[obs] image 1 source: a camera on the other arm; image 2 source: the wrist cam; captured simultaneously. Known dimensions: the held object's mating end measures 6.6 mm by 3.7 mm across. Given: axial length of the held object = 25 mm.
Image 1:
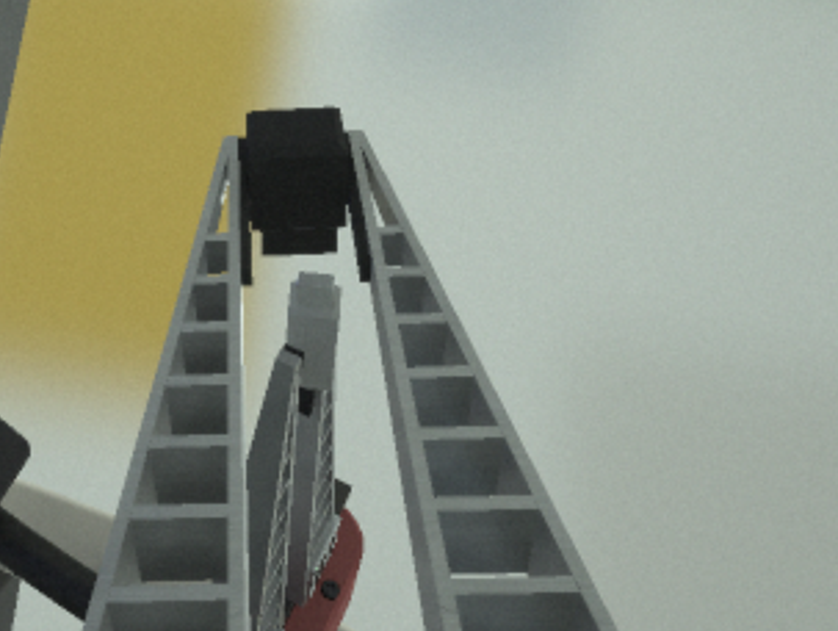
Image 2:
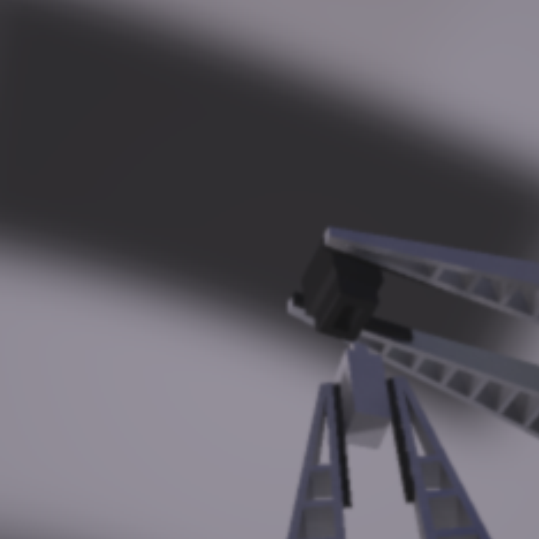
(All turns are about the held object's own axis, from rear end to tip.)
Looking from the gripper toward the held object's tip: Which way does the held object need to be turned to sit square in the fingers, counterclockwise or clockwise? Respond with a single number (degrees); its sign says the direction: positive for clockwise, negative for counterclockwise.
-21.2

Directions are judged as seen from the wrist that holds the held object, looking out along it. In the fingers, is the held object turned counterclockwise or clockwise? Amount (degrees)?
clockwise, 21.2°

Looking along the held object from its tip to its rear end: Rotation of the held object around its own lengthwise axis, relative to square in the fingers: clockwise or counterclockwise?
counterclockwise
